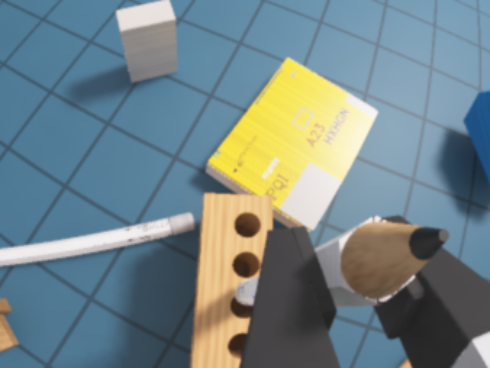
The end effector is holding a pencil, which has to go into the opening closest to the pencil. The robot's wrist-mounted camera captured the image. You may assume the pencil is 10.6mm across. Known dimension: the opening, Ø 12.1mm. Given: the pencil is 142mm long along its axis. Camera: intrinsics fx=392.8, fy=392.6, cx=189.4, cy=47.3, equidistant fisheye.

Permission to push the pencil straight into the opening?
Not yet. Move the pencil 0.7 mm left and 5.6 mm down in the image. Then push it straight in.
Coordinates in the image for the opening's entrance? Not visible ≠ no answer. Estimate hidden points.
[244, 305]
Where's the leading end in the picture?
[247, 292]
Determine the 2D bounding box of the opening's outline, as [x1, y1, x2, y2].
[230, 292, 258, 318]
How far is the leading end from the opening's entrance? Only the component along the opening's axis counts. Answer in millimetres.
Hard to tell when looking along the axis: probably 0 to 18 mm. A side view would settle it.
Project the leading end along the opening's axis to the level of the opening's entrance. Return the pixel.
[245, 292]
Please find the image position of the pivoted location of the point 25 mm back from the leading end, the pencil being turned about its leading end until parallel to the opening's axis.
[256, 291]
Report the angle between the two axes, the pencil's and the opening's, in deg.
1.2
